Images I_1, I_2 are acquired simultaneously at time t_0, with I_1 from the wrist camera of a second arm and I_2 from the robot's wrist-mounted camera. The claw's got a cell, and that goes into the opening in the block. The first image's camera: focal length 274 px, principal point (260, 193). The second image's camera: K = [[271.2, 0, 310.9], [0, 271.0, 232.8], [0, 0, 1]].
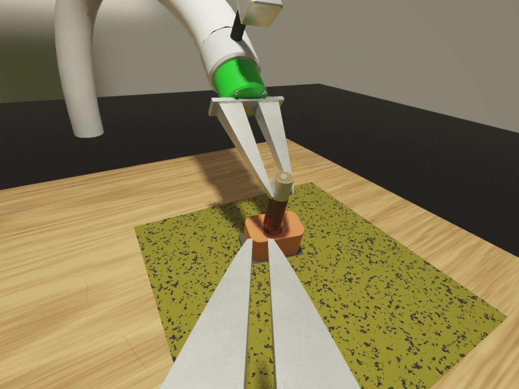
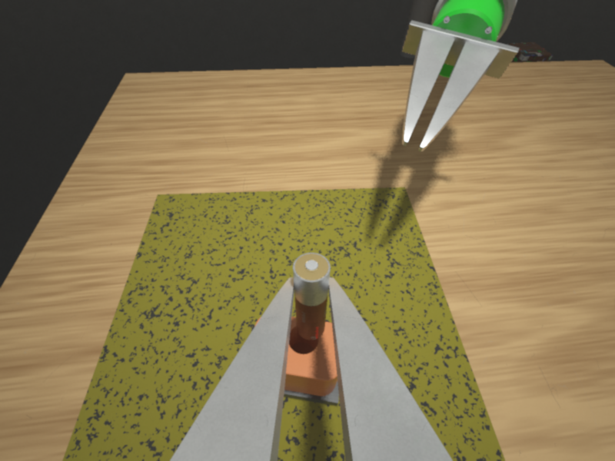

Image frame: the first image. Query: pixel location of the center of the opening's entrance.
(272, 228)

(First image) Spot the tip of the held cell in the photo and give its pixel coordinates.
(272, 224)

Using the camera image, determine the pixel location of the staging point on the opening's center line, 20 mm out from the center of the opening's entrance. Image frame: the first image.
(275, 217)

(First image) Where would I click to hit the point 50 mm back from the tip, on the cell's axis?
(280, 191)

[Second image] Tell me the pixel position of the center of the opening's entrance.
(303, 338)

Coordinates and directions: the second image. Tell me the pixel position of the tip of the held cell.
(310, 326)

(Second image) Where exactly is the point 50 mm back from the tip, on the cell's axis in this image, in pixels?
(311, 287)

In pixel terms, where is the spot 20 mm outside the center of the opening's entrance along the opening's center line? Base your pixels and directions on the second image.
(304, 326)

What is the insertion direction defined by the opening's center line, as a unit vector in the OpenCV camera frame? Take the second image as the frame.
[-0.05, 0.71, 0.70]

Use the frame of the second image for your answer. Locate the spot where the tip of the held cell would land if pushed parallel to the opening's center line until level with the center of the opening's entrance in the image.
(309, 334)

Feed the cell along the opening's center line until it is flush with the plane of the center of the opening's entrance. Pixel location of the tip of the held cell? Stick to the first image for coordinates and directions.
(270, 231)

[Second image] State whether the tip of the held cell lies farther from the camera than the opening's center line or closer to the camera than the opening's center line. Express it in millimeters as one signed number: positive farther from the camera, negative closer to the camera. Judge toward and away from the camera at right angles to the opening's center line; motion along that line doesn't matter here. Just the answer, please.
+4

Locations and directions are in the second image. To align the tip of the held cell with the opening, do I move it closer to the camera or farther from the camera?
Closer

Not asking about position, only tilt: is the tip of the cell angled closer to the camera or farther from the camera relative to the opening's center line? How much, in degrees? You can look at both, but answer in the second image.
0 degrees

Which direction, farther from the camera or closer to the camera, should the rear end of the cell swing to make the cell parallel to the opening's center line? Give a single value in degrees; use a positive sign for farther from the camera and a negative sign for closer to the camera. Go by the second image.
0

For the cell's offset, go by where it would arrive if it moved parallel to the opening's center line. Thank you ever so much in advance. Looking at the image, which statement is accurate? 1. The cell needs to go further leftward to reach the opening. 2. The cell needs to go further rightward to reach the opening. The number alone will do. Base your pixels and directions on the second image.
1

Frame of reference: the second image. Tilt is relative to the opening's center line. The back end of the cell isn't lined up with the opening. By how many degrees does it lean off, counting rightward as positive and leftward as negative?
-2°

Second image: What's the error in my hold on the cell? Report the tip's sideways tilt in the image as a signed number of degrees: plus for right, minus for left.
2°
